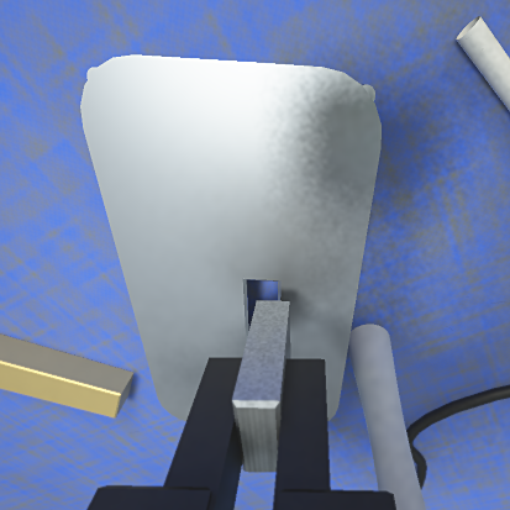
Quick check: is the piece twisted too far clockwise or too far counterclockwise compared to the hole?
counterclockwise
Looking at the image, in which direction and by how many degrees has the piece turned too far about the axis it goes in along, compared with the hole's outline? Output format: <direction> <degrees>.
counterclockwise 3
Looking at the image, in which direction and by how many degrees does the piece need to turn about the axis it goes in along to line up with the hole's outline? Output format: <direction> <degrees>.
clockwise 3
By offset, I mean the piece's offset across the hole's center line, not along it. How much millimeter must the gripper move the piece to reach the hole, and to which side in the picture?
5 mm to the left
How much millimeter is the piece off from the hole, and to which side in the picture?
5 mm to the right
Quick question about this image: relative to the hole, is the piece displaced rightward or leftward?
It's displaced rightward.
